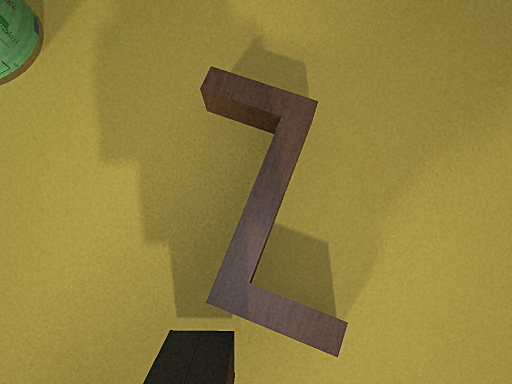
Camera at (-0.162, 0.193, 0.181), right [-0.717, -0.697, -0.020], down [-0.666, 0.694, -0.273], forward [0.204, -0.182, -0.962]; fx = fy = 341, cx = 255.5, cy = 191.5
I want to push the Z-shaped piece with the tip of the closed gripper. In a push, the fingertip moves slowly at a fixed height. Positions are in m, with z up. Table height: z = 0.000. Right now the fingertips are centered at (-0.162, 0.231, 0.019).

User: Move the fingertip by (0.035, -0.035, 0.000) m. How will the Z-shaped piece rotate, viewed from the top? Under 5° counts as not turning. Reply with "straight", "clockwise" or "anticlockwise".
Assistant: clockwise

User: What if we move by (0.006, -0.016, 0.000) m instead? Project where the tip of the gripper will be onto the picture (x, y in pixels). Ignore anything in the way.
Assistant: (219, 314)

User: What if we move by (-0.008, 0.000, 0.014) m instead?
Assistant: (210, 375)

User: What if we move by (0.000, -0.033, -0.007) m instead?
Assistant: (255, 296)
